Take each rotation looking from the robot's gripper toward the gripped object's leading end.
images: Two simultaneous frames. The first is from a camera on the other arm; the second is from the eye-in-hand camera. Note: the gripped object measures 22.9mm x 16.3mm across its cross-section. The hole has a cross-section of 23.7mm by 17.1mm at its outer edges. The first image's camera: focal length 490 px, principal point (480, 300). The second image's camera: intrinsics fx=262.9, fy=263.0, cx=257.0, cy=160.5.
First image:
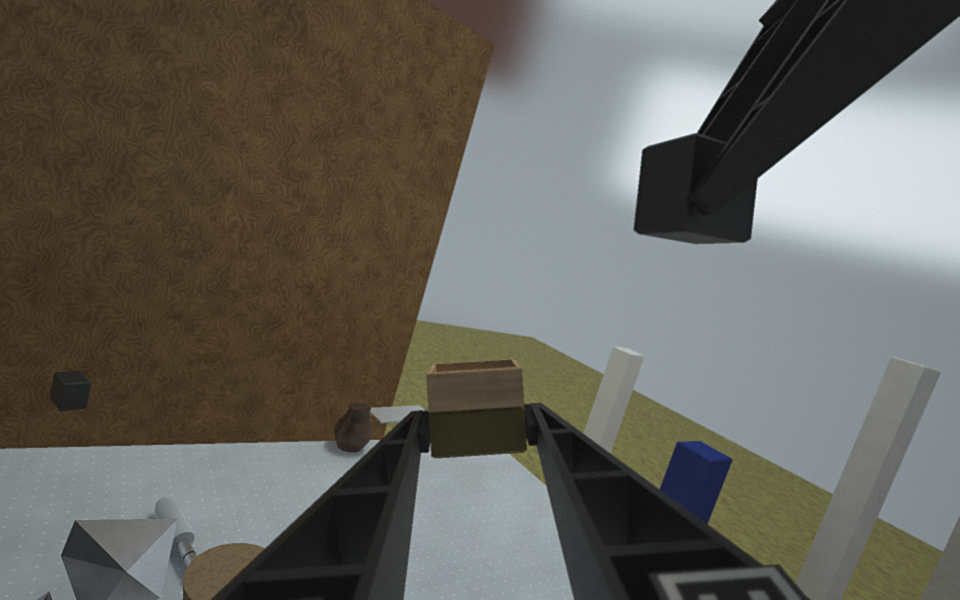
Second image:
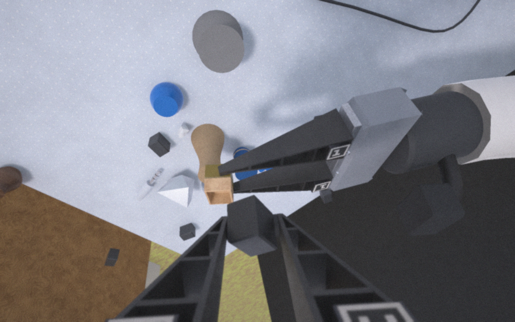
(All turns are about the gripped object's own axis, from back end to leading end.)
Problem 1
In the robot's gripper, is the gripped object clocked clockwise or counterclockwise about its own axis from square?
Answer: Counterclockwise
